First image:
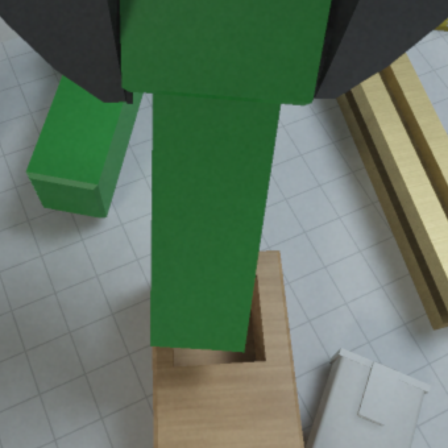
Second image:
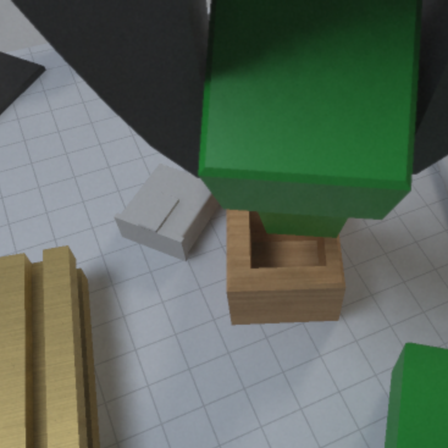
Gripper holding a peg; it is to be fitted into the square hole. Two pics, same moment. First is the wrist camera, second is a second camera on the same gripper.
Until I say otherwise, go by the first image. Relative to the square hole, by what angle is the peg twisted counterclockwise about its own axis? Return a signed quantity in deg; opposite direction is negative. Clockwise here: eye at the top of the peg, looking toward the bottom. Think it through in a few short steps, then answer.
Across its bottom, its midline runs from (160, 316) to (237, 321)
Matched to the square hole, that would run from (160, 320) to (237, 318)
So it's rolled about 7° clockwise
Final answer: -7
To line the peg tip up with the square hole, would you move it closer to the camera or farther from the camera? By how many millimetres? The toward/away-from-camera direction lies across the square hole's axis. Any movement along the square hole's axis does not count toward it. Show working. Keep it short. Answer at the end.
The first image: bottom at (199, 319), square hole at (217, 318)
The second image: bottom at (304, 201), square hole at (286, 236)
Let g be the gap along the axis, d the offset away from the first image's camera, and s the offset to the right in the first image
s ≈ -4.3 mm
In the first image it looks -0.9 mm out along the axis: 0.28 g + 0.96 d + 0.05 s = -0.9
In the second image it looks 10.3 mm out along the axis: 0.59 g - 0.8 d + 0.09 s = 10.3
Solving: g = 12.3 mm, d = -4.3 mm
Final answer: farther, 4.3 mm
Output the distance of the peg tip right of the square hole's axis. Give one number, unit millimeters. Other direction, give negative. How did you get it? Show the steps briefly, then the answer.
Bottom at (199, 319), square hole at (217, 318)
Gap along the axis ≈ 12.2 mm
Pushed straight in, it lands at (197, 332)
Its miss has a component of 17.0 px left
Scale that way ≈ 3.93 px/mm
Offset = 17.0 / 3.93 = 4.3 mm
Final answer: -4.3
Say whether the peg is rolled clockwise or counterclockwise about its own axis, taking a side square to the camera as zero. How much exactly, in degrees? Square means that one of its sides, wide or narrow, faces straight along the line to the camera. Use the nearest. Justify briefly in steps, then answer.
Across its bottom, its midline runs from (160, 316) to (237, 321)
Square to the camera, that would run from (160, 316) to (237, 322)
So it's rolled about 1° counterclockwise
Final answer: counterclockwise, 1°
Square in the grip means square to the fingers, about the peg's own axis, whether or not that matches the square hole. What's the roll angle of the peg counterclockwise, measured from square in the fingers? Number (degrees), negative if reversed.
-6
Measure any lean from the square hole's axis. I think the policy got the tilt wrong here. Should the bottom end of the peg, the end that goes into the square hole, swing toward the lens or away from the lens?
away
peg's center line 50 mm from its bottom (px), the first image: (214, 123)
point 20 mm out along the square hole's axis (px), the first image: (221, 293)
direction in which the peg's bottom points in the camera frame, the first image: [-0.08, 0.81, 0.58]
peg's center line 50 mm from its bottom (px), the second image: (307, 153)
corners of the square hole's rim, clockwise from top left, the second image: (248, 208), (320, 206), (326, 266), (250, 268)
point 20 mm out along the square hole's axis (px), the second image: (287, 193)
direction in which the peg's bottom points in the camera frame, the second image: [-0.03, 0.02, 1.00]
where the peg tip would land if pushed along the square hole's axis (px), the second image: (302, 227)
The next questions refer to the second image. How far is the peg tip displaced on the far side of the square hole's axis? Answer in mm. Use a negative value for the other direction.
3.9
